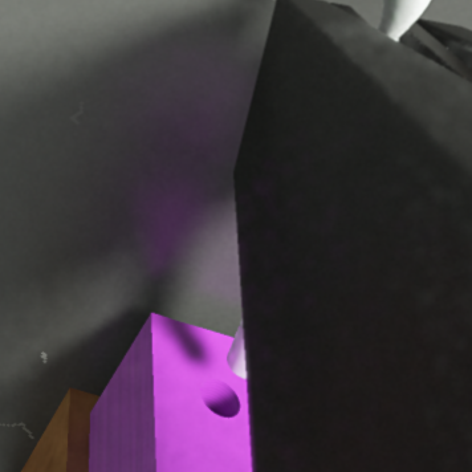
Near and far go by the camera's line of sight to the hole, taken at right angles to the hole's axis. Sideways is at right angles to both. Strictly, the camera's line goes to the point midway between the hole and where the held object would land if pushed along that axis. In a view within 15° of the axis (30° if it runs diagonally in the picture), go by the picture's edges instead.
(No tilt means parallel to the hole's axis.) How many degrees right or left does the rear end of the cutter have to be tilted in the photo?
8° right.
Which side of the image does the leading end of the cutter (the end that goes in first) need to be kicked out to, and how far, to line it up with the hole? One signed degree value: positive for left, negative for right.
8°
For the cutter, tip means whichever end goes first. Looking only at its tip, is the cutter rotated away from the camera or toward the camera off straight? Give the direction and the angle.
Away from the camera, 6°
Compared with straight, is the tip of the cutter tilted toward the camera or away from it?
The tip is tilted 6° away from the camera.
